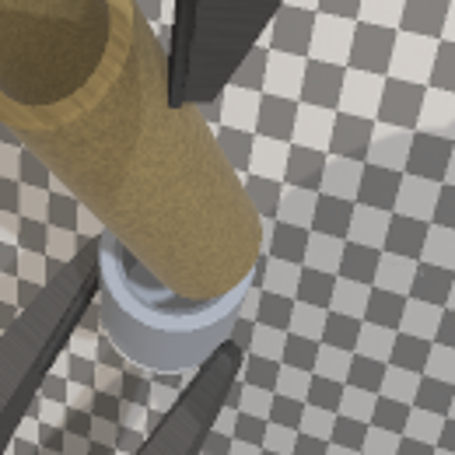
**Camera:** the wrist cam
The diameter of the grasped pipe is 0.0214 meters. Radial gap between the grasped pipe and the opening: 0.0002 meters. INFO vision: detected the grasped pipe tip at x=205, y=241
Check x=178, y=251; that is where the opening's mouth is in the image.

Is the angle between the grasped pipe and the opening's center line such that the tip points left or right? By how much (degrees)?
Right, 18.5°

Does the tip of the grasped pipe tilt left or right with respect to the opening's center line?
Right

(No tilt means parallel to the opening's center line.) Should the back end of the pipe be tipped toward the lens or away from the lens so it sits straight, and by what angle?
Away from the lens, 7.3°

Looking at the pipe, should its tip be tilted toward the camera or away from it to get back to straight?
toward

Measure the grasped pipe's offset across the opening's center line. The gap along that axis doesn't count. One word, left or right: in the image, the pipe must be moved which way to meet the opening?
left

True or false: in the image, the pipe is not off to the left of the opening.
True

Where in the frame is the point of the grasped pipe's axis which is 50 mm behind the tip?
x=119, y=130

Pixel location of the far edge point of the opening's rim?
x=190, y=196

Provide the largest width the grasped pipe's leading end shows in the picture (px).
122 px

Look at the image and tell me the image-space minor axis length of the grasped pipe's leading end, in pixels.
106 px

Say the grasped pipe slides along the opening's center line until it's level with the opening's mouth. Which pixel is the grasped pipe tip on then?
x=201, y=254
